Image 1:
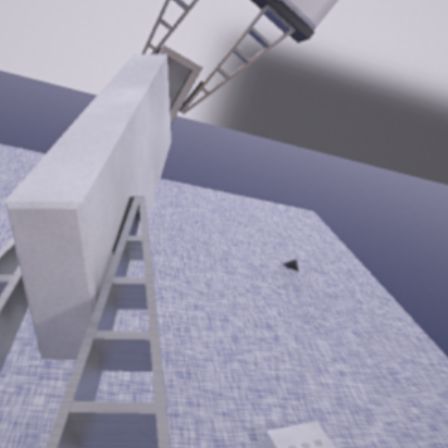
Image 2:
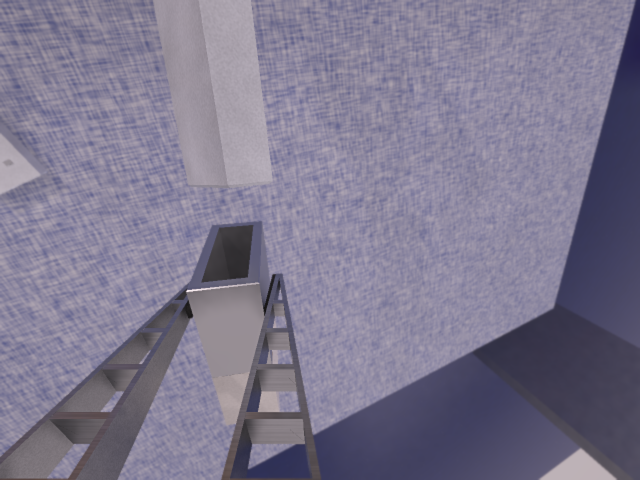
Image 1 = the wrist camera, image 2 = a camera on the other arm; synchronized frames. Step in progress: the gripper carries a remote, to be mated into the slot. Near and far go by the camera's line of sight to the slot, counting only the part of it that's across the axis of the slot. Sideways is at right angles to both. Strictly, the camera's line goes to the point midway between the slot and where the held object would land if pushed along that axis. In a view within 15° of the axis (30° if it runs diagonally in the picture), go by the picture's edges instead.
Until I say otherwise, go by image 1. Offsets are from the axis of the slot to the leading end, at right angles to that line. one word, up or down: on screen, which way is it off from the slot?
up
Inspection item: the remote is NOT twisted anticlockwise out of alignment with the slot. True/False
False
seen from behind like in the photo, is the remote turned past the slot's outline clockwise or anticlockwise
anticlockwise
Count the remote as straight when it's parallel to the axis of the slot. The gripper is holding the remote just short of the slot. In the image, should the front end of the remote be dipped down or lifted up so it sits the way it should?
down
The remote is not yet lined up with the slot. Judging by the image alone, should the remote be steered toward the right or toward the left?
Toward the right
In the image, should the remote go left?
No
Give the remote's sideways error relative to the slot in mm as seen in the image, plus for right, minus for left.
-1.9 mm
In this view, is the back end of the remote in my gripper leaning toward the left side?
Yes
